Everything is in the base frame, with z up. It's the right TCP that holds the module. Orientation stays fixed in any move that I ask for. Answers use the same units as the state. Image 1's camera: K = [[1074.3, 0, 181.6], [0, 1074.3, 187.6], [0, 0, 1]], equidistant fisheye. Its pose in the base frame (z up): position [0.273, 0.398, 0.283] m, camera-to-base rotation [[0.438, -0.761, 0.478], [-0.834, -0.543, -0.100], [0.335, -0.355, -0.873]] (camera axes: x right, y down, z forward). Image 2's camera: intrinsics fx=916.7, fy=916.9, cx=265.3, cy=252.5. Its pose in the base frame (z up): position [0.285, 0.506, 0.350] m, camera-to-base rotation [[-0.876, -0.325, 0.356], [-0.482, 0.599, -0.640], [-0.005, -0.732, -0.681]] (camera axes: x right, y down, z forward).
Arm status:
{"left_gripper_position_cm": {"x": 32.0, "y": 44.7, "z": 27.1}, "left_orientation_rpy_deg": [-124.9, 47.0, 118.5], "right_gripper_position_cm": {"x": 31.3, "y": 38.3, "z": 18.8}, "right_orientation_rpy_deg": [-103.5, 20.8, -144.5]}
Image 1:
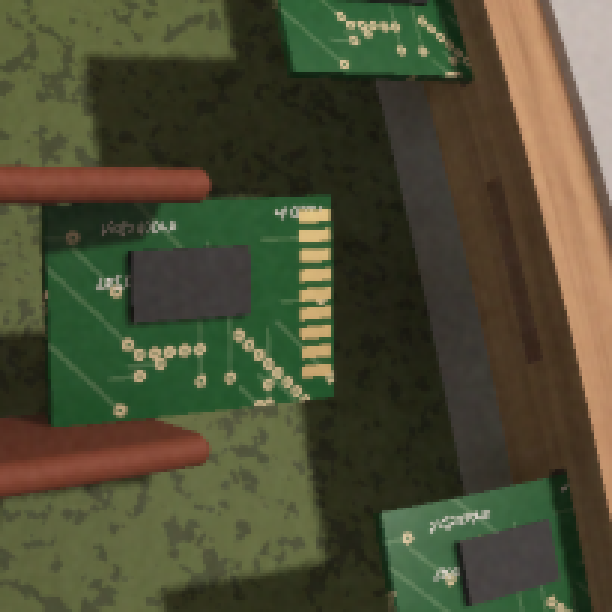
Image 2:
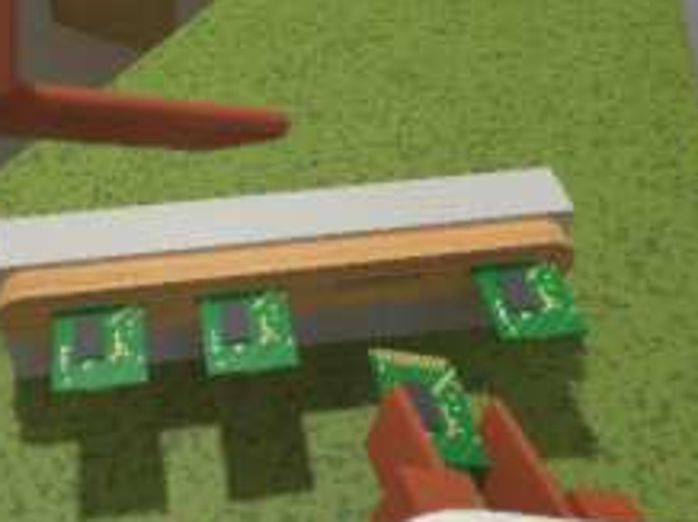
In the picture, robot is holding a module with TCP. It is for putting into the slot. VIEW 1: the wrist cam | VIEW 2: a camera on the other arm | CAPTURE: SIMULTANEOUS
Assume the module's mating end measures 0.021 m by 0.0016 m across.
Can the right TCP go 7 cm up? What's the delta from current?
{"x": 0.0, "y": 0.0, "z": 7.0}

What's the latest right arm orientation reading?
[-103.5, 20.8, -144.5]

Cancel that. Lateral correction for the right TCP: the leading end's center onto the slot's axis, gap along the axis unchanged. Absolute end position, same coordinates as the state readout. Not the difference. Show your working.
Now at {"x": 31.3, "y": 38.3, "z": 18.8}
Move by {"x": 0.1, "y": 0.1, "z": 0.0}
x: 31.3 + 0.1 = 31.4
y: 38.3 + 0.1 = 38.4
z: 18.8 + 0.0 = 18.8
Final answer: {"x": 31.4, "y": 38.4, "z": 18.8}
